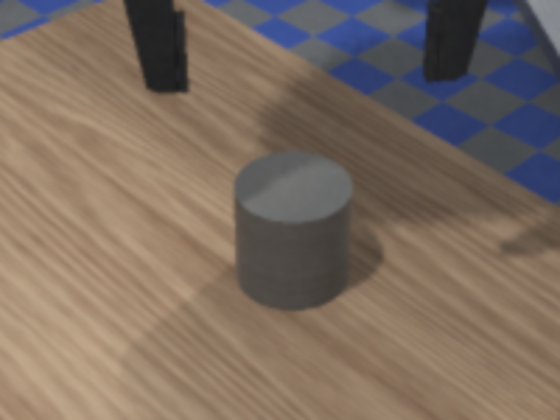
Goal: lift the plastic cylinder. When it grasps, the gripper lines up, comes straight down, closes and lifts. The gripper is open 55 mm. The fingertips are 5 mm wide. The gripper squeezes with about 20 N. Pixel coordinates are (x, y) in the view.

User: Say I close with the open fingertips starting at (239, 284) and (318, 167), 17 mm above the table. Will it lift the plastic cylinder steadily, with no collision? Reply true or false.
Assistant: true
